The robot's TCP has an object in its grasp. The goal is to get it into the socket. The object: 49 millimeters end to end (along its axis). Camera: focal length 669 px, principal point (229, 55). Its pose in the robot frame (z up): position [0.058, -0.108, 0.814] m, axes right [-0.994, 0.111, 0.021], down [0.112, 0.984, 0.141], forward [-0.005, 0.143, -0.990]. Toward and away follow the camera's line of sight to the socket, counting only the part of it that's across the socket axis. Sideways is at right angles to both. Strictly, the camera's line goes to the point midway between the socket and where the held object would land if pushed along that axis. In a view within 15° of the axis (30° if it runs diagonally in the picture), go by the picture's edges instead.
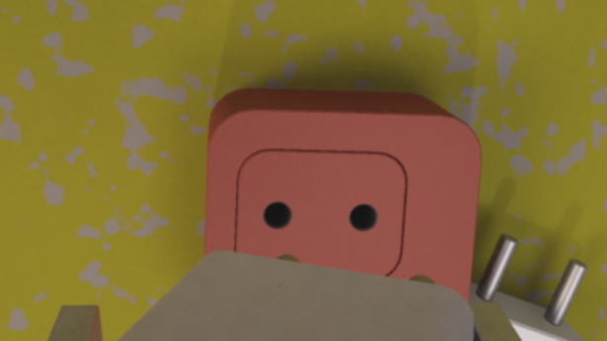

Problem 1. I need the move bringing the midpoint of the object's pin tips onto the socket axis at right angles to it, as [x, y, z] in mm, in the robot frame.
[-2.3, 11.3, 0.0]
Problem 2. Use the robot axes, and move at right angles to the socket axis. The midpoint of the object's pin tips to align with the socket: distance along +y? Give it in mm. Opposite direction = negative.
11
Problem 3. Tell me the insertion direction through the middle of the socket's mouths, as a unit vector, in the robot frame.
[0.00, 0.00, -1.00]
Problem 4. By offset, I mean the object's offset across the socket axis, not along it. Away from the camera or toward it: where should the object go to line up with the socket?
Away from it
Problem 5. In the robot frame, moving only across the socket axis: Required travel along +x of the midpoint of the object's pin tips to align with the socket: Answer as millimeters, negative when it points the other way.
-2
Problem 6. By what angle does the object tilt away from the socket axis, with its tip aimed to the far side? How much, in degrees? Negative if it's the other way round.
11
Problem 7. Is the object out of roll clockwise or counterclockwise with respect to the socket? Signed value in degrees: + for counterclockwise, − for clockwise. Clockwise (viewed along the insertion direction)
2
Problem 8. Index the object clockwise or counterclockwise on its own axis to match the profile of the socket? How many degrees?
2 degrees clockwise
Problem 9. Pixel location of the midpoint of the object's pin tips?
(353, 277)
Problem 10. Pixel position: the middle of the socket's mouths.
(320, 216)
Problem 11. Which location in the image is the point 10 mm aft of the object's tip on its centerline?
(338, 309)
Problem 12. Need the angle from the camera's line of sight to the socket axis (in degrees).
23
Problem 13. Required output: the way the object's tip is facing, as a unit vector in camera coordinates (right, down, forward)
[0.37, -0.11, 0.92]
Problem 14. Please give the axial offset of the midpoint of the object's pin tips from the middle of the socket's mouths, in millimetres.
51
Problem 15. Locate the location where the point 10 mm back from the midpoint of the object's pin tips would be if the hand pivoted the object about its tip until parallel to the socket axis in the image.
(369, 314)
